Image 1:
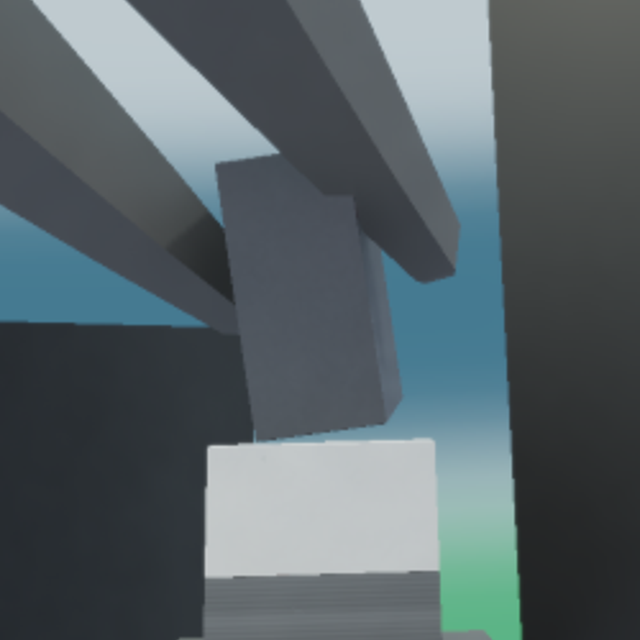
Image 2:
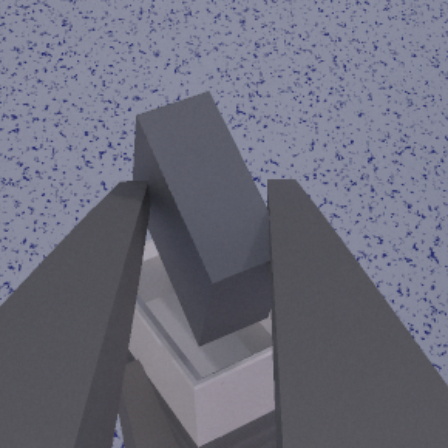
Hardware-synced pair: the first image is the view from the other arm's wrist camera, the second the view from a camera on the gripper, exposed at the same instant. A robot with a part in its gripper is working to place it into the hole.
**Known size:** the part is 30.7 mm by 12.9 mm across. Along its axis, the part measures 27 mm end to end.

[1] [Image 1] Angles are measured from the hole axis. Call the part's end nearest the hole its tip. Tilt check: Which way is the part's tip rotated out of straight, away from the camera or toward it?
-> The tip is rotated 28° away from the camera.

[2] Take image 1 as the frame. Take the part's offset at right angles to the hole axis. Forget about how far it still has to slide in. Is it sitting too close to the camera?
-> Yes

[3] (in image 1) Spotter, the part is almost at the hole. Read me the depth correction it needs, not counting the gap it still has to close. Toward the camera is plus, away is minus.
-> -1.2 mm

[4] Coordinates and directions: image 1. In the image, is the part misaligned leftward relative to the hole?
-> No

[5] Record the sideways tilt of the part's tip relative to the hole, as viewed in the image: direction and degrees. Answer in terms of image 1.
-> Right, 8°

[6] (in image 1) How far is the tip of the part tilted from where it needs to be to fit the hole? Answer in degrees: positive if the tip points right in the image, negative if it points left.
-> +8°

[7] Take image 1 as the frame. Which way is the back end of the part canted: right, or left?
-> It's canted left.
